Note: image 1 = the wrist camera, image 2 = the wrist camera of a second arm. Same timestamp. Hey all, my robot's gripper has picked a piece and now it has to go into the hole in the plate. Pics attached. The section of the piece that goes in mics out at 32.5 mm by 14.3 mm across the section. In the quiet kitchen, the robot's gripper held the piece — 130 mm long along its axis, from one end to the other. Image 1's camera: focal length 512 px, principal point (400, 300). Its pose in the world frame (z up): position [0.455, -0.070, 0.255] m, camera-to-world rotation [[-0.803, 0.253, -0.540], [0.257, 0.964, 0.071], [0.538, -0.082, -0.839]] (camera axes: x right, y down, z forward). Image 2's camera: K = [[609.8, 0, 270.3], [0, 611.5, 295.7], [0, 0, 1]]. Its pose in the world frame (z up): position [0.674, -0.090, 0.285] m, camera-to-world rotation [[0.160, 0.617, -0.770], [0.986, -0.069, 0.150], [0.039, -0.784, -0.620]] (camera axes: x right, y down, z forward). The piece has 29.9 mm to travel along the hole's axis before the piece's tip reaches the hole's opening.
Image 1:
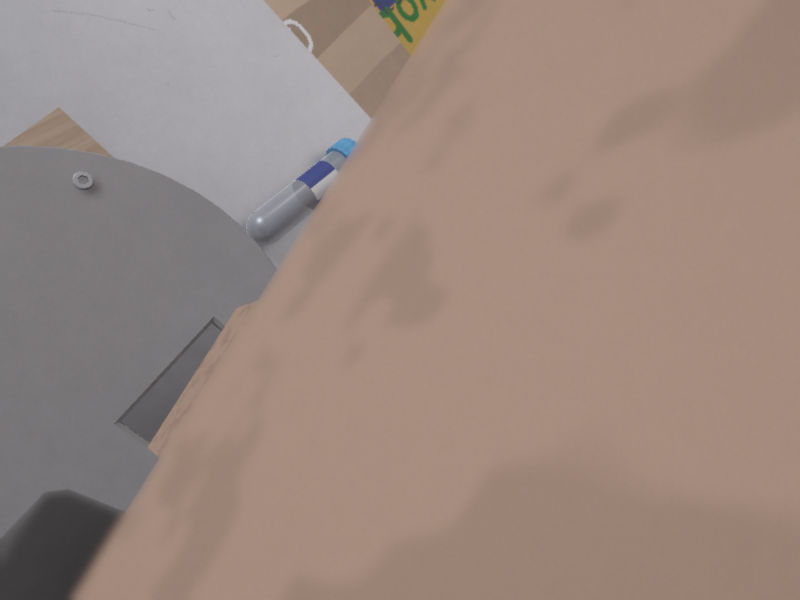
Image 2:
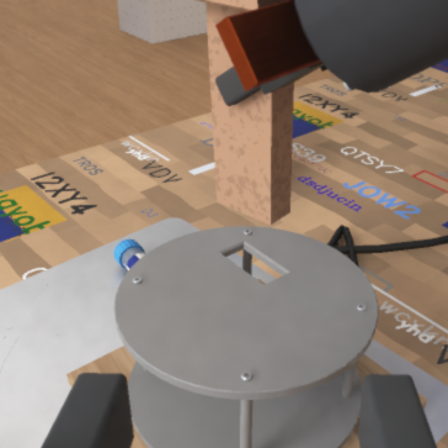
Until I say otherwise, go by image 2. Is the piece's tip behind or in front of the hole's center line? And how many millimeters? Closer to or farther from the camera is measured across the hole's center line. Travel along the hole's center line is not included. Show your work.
Leading end at (253, 207), hole at (253, 261)
Gap along the axis ≈ 29.9 mm
Pushed straight in, it lands at (251, 260)
Its miss has a component of 1.2 px away from the viewer
Scale that way ≈ 1.17 px/mm
Offset = 1.2 / 1.17 = 1.0 mm
Final answer: Behind, 1.0 mm
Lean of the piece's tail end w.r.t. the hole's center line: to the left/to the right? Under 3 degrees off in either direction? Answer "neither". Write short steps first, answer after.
Leading end at (253, 207)
50 mm back along its center line: (251, 100)
If it were straight, that would be at (255, 100)
The difference has a component of 4.0 px to the left
At about 2.43 px/mm, that's 4.0 / 2.43 = 1.6 mm
Its tail end leans asin(1.6 / 50) = 2° that way, so its leading end points to the right
Final answer: neither
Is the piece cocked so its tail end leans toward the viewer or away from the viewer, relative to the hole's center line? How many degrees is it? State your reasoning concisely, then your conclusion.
Leading end at (253, 207)
50 mm back along its center line: (251, 100)
If it were straight, that would be at (255, 100)
The difference has a component of 0.6 px away from the viewer
At about 0.9 px/mm, that's 0.6 / 0.9 = 0.7 mm
Its tail end leans asin(0.7 / 50) = 1° that way, so its leading end points toward the viewer
Final answer: Away, 1 degree
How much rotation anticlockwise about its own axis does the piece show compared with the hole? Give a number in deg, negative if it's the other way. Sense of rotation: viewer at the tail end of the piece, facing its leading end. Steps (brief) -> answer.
Across its leading end, its midline runs from (227, 196) to (280, 218)
Matched to the hole, that would run from (231, 194) to (276, 220)
So it's rolled about 9° anticlockwise
Final answer: 9
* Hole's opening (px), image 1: (192, 387)
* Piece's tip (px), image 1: (224, 390)
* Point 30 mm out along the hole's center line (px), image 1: (220, 395)
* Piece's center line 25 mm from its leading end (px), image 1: (262, 394)
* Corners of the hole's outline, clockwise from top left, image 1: (214, 321), (254, 356), (168, 457), (120, 422)
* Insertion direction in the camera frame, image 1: [-0.54, 0.08, 0.84]
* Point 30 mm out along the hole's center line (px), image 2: (255, 208)
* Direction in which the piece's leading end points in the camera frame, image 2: [-0.01, 0.79, 0.61]
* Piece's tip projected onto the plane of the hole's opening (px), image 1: (196, 382)
